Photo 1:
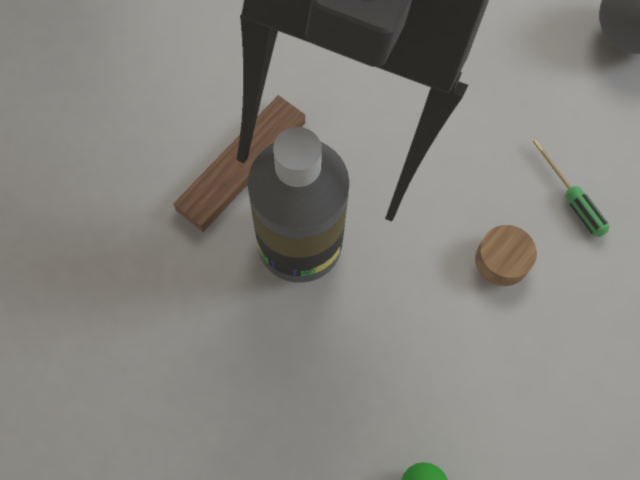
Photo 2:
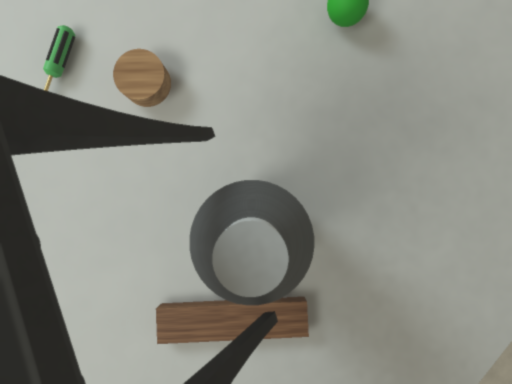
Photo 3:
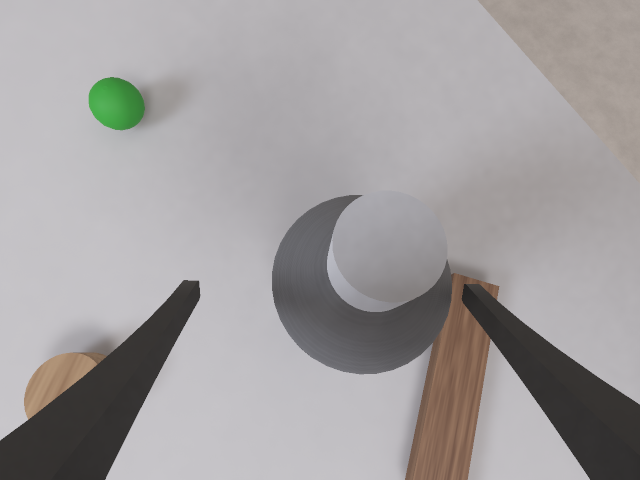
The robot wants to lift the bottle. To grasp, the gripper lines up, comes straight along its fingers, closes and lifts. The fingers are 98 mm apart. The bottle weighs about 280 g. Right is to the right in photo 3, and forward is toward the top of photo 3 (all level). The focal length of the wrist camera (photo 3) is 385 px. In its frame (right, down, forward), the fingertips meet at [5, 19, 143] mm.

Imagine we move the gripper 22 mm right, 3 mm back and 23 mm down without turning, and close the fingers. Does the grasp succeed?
Yes

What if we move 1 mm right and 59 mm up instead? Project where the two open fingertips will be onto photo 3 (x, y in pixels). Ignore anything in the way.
[133, 246] and [569, 253]

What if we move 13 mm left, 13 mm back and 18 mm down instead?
[176, 328] and [418, 330]

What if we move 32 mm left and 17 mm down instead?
[132, 294] and [371, 297]

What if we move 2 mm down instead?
[201, 289] and [460, 292]
